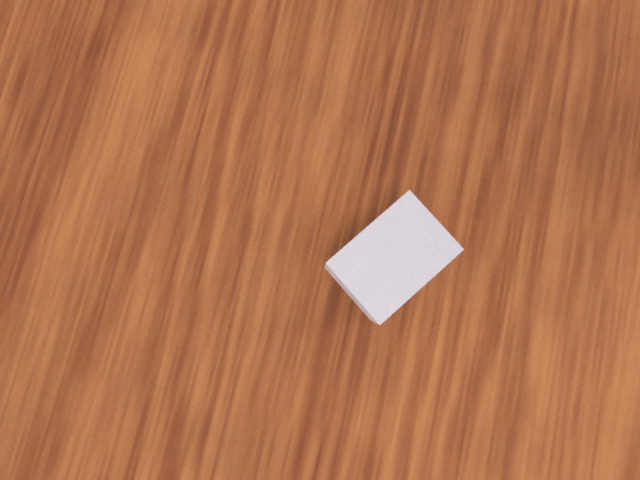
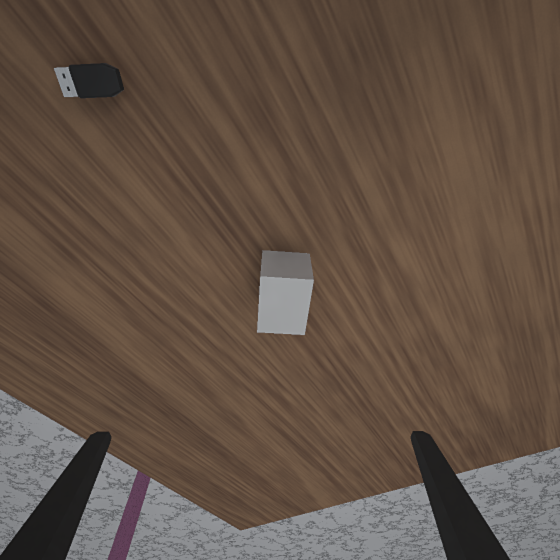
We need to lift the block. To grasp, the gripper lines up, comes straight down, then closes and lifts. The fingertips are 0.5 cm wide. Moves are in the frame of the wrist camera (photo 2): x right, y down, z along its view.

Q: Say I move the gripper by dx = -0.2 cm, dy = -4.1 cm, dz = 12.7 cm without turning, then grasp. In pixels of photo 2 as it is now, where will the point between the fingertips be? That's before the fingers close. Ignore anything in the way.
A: (267, 298)

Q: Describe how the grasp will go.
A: It's held firmly, and lifts cleanly.

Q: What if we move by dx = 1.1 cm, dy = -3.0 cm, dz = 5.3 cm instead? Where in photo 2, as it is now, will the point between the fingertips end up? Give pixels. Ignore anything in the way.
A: (287, 329)

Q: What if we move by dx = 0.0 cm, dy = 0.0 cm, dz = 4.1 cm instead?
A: (266, 394)

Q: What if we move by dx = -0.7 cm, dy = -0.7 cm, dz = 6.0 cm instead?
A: (254, 369)

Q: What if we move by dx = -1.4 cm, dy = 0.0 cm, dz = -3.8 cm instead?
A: (193, 505)
